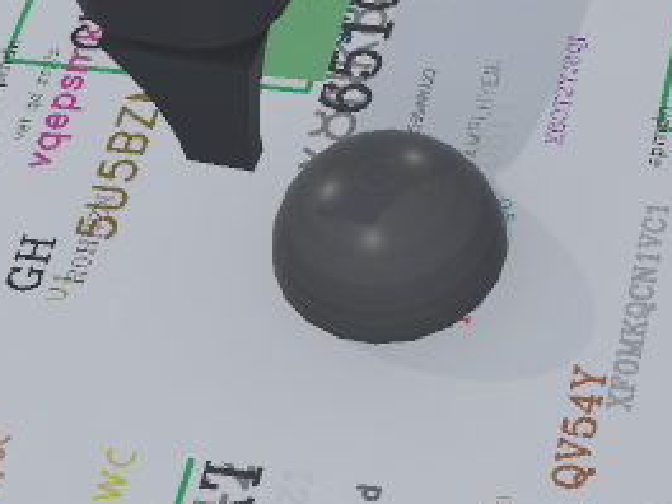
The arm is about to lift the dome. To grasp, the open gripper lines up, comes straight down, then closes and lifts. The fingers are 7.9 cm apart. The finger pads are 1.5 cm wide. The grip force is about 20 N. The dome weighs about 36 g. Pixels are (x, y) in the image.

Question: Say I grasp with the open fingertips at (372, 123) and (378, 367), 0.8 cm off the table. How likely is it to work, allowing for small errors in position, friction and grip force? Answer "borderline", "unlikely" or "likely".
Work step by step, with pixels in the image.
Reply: Way in: clear.
The fingers overlap it by 2.2 cm from their tips.
Width at the pads: 5.7 cm
Once gripped, the pads press on it about 20° from head-on.
Weight: about 36 g
Center of mass: (385, 219), 0.3 cm horizontally from the middle of where it's gripped
The pads can hold that.
Answer: likely
